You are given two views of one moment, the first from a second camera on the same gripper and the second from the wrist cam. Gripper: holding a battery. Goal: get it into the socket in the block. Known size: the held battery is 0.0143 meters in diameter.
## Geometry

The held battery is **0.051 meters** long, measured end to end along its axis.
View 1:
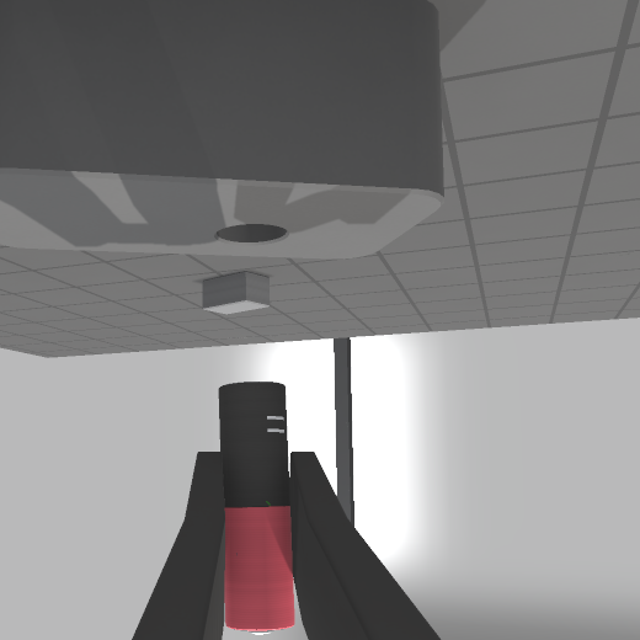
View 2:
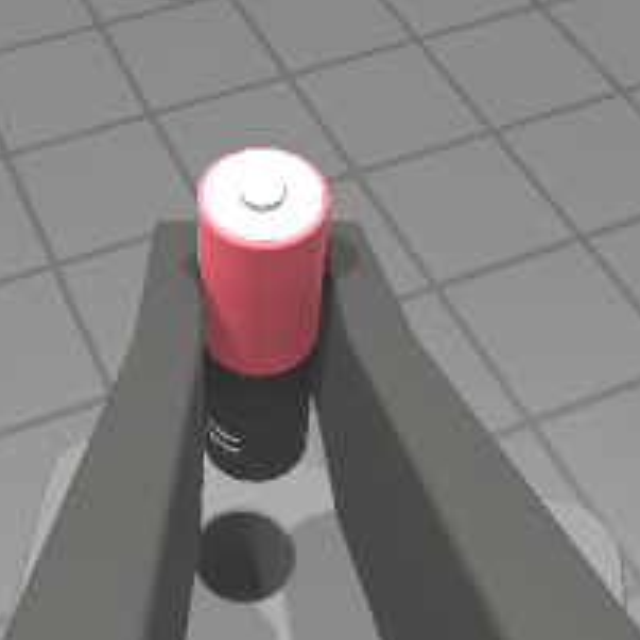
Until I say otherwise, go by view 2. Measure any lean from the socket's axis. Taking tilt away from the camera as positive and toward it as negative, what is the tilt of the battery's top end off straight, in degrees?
-2.9°
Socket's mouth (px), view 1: [251, 235]
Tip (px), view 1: [251, 385]
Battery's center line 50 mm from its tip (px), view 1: [260, 625]
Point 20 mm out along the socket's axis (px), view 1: [252, 326]
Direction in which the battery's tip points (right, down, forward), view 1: [-0.03, -0.99, 0.12]
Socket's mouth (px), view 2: [243, 553]
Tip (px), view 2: [254, 436]
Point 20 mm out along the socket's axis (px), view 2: [247, 482]
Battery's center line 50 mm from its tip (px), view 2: [262, 194]
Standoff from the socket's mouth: 33 mm
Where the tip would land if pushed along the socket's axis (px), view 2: [246, 558]
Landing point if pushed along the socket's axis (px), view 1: [249, 234]

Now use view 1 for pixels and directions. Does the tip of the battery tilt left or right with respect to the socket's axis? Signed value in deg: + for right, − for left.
-1.2
